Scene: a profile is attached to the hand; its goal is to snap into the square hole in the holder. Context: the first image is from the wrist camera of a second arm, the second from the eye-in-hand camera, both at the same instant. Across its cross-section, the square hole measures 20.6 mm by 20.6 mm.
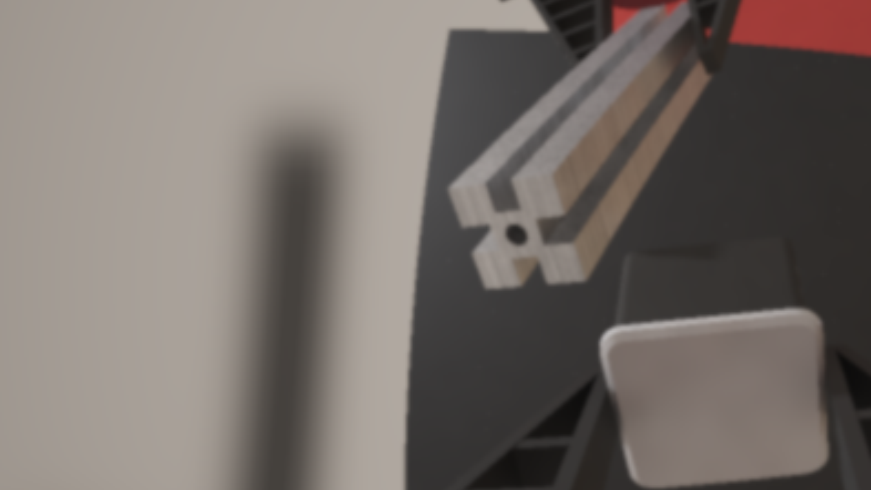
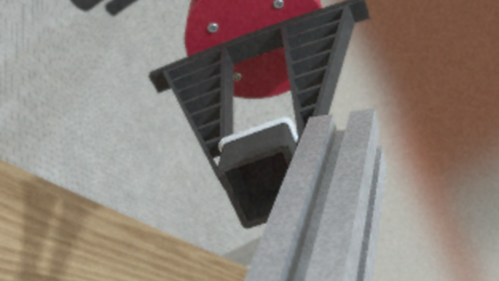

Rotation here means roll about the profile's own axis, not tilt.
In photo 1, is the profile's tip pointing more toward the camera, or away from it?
toward
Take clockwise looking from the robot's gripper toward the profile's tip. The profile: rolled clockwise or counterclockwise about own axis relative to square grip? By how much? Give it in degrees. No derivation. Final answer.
counterclockwise, 9°
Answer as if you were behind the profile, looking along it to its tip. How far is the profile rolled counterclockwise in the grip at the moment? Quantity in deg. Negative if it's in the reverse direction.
9
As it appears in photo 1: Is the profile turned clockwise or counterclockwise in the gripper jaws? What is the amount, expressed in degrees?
clockwise, 9°
